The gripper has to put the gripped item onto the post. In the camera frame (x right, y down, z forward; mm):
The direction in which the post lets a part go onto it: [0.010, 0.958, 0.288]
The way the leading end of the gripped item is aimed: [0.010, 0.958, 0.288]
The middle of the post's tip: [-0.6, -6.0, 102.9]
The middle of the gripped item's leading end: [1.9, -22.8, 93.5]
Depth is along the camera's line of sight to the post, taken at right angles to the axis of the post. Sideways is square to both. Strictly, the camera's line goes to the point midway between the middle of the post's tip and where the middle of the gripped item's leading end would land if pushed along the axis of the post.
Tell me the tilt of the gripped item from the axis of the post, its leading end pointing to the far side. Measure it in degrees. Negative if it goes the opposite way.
0

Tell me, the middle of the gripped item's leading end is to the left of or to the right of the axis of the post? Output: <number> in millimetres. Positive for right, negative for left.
2.7

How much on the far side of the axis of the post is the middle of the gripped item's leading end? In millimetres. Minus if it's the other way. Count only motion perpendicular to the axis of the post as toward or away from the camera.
-4.1
